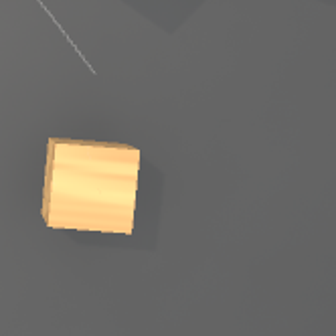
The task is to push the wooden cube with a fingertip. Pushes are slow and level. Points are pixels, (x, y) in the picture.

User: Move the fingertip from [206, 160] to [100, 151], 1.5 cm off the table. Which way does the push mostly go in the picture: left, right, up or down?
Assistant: left

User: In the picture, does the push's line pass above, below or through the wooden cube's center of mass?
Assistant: Above it

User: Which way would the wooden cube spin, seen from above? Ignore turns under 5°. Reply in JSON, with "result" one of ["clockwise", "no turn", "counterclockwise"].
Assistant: {"result": "counterclockwise"}
